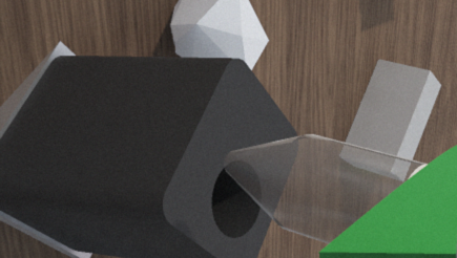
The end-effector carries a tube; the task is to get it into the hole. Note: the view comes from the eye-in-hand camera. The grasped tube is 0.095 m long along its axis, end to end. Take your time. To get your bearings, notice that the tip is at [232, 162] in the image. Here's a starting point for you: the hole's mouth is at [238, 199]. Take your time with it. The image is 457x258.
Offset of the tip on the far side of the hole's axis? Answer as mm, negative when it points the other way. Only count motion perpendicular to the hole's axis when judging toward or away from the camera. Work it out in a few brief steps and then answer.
Tip at [232, 162], hole at [238, 199]
Gap along the axis ≈ 20.6 mm
Pushed straight in, it lands at [159, 156]
Its miss has a component of 80.7 px nearer to the camera
Scale that way ≈ 2.62 px/mm
Offset = 80.7 / 2.62 = 30.8 mm
Final answer: -30.8

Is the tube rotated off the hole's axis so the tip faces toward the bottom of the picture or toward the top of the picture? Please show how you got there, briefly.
Tip at [232, 162]
30 mm back along its center line: [343, 194]
If it were straight, that would be at [351, 171]
The difference has a component of 24.5 px toward the bottom of the picture
At about 4.69 px/mm, that's 24.5 / 4.69 = 5.2 mm
Its tail end leans asin(5.2 / 30) = 10° that way, so its tip points toward the top of the picture
Final answer: up

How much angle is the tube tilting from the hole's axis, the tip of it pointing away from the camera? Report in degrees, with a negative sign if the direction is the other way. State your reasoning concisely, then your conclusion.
If it were straight, the tube would be seen about 53° from end-on
It's seen about 50° from end-on
Its tail end leans 53 - 50 = 3° nearer to the camera, so its tip points further from the camera
Final answer: 3

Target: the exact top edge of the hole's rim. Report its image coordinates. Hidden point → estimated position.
[241, 160]

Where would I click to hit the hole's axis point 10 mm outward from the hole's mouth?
[267, 202]

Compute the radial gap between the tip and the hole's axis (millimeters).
32.2
